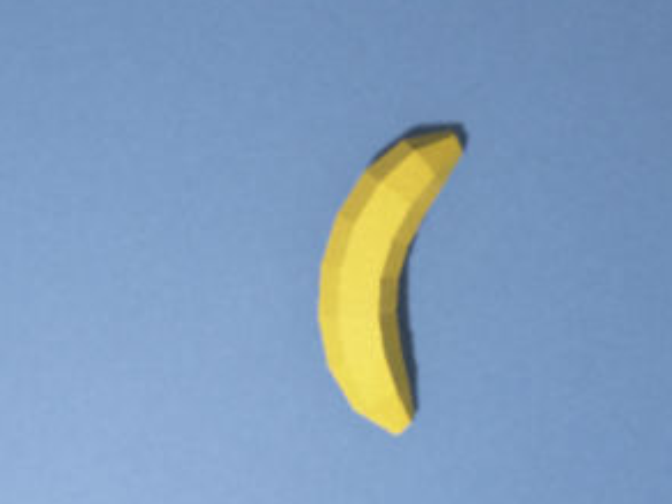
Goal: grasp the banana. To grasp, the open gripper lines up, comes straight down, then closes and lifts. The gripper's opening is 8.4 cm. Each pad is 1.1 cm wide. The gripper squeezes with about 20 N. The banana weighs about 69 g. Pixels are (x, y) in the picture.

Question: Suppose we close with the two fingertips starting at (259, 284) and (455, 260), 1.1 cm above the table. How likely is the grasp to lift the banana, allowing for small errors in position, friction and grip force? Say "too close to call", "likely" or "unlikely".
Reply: likely
